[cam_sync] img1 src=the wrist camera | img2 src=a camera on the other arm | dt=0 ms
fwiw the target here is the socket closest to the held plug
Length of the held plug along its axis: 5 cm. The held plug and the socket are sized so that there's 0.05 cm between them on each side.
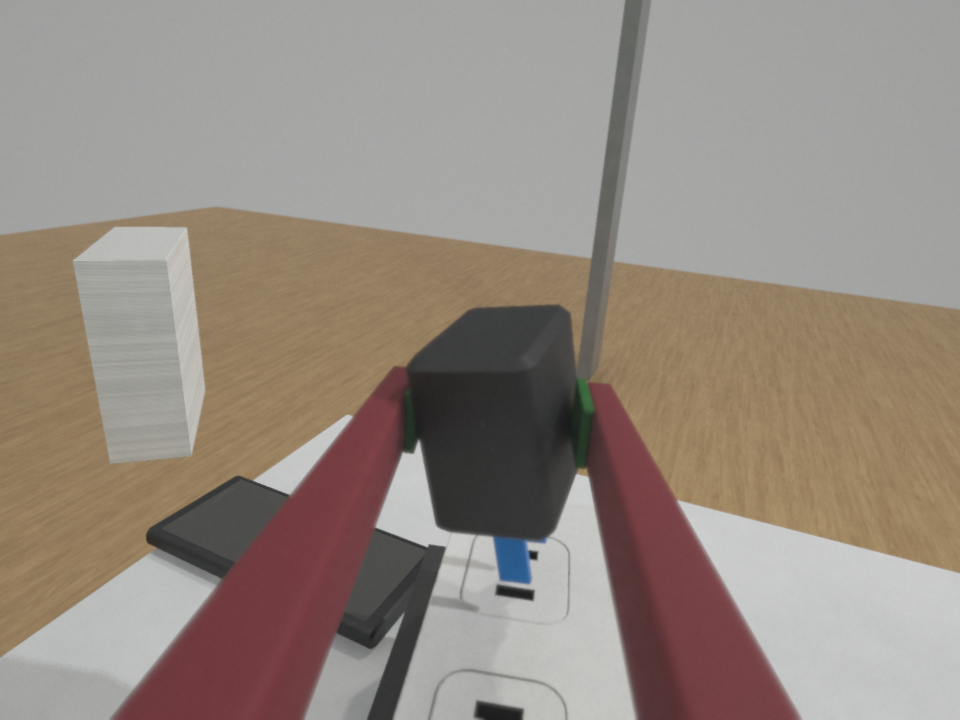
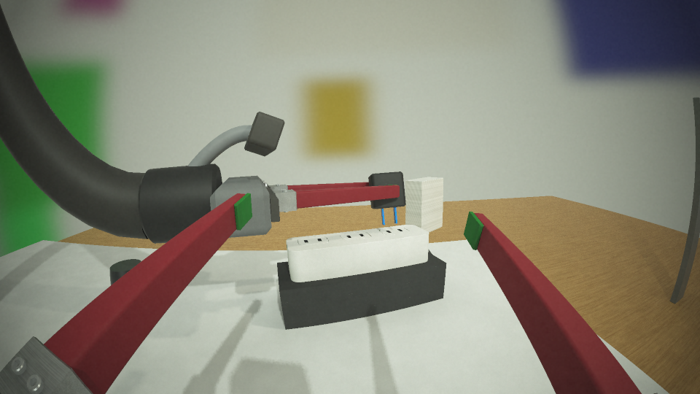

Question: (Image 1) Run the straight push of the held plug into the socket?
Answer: No. Tilt the held plug's rear end 12 deg right, pivoting on its tip. Roll it 11 deg counterclockwise, as seen from its rear end. Shift the held plug 1.2 mm left and 5.6 mm away from the camera. Then push it straight in.
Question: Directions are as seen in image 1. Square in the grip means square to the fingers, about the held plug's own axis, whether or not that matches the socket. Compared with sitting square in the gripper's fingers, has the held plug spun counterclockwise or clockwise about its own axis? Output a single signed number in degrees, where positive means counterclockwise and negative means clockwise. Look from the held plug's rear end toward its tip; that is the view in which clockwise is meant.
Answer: -16
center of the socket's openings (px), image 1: [517, 572]
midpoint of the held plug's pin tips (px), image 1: [524, 560]
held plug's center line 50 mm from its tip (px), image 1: [493, 330]
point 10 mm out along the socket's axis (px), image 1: [521, 534]
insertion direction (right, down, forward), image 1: [-0.06, 0.93, 0.37]
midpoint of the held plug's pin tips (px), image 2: [389, 224]
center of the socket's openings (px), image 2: [394, 230]
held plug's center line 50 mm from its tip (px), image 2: [385, 173]
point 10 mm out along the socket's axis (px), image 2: [394, 221]
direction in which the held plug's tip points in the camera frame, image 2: [0.09, 1.00, -0.04]
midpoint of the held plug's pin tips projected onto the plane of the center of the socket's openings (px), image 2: [389, 231]
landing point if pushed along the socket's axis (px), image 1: [521, 590]
